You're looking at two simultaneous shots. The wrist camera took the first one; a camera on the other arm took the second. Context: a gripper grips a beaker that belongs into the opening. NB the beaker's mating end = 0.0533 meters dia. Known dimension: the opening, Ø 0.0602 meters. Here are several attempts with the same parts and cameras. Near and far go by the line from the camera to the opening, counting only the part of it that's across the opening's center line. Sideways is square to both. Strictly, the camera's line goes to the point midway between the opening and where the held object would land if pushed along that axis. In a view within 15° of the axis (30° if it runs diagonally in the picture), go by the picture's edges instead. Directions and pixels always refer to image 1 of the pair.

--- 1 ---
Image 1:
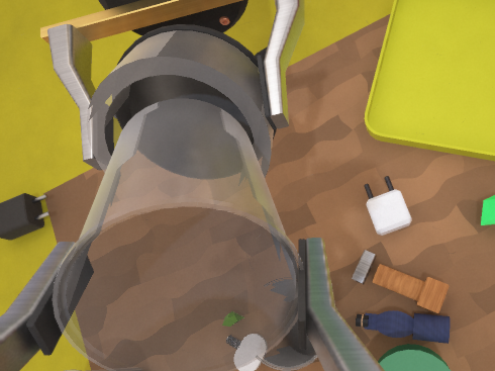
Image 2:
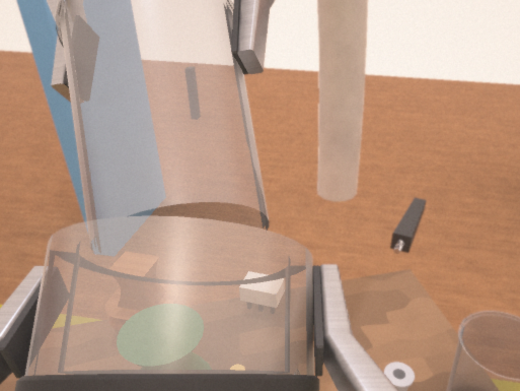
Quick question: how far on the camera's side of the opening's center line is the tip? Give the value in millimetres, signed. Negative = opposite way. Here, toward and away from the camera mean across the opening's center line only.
-1

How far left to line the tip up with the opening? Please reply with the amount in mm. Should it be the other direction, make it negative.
5

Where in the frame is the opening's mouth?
[181, 146]

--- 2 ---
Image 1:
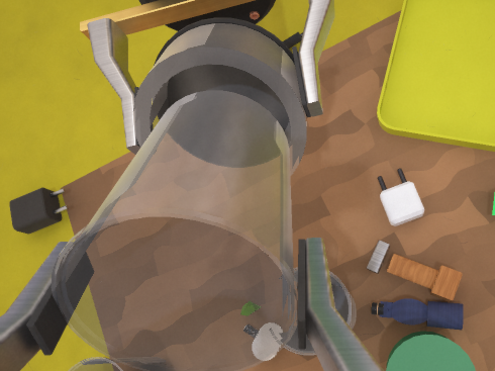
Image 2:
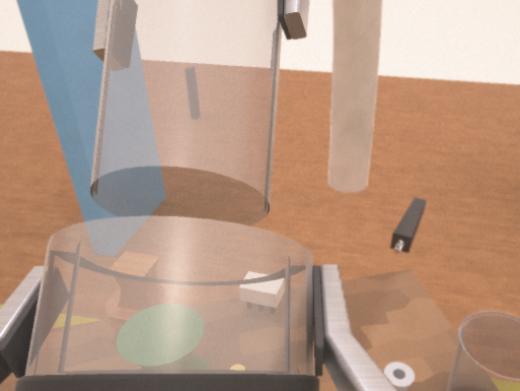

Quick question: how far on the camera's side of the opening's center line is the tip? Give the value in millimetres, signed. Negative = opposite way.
1

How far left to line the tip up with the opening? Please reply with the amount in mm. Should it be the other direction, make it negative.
3

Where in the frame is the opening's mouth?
[221, 133]

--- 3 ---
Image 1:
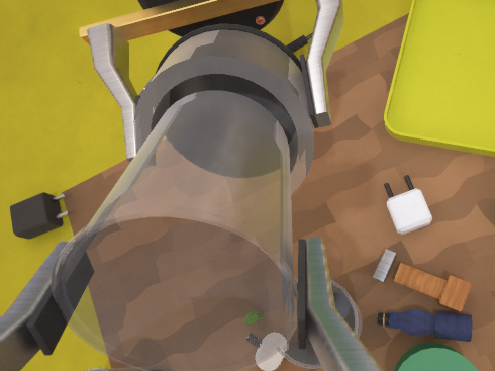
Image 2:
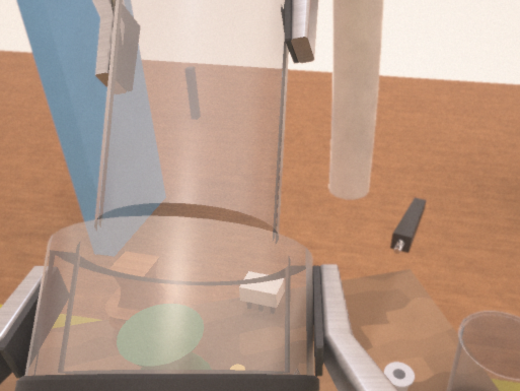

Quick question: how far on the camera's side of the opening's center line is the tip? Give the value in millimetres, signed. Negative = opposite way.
0

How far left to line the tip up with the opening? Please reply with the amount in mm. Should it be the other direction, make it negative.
0

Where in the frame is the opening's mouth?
[225, 145]

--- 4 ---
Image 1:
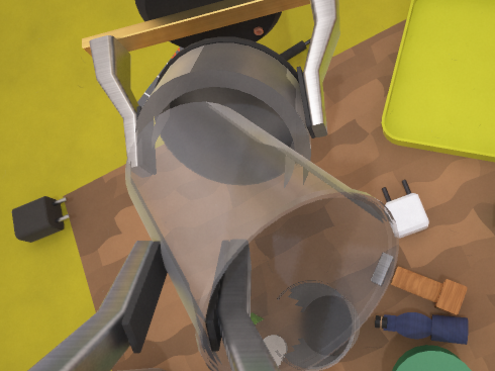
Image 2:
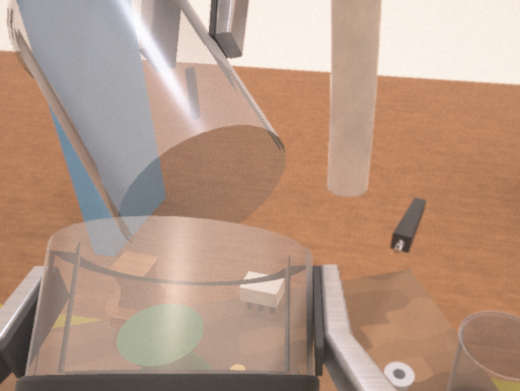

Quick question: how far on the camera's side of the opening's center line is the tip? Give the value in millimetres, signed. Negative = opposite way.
1

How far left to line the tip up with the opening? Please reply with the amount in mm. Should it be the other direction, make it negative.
-9

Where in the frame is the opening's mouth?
[224, 155]
